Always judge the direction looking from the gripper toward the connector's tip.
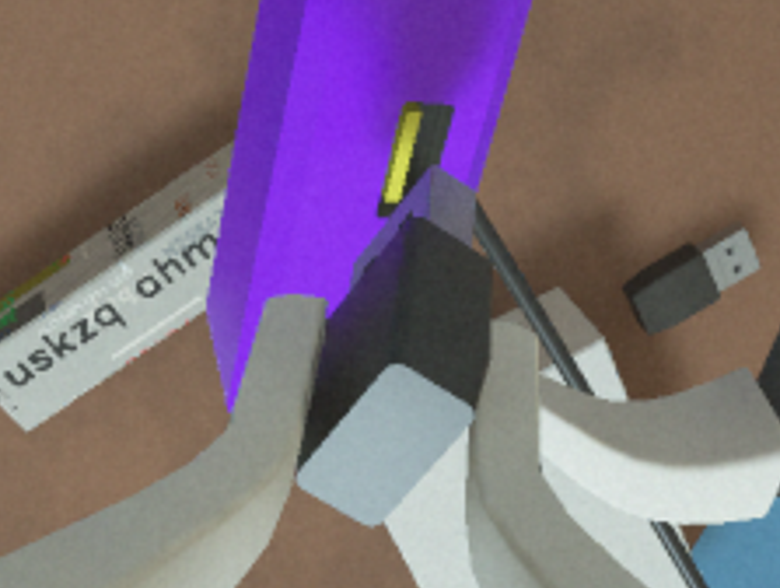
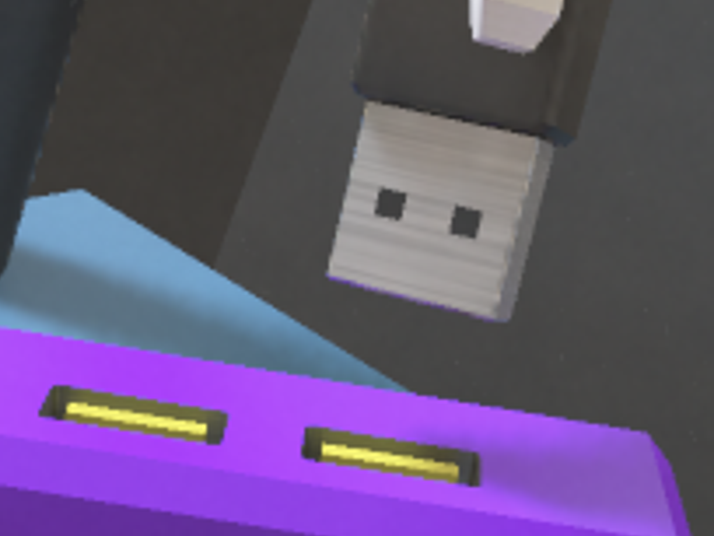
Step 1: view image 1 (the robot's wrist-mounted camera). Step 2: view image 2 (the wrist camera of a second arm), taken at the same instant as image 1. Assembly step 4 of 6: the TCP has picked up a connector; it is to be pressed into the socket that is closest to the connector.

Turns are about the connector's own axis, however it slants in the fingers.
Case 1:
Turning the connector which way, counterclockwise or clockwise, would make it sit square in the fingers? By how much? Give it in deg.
counterclockwise, 28.1°
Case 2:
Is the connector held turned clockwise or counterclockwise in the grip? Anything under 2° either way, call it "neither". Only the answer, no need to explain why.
clockwise
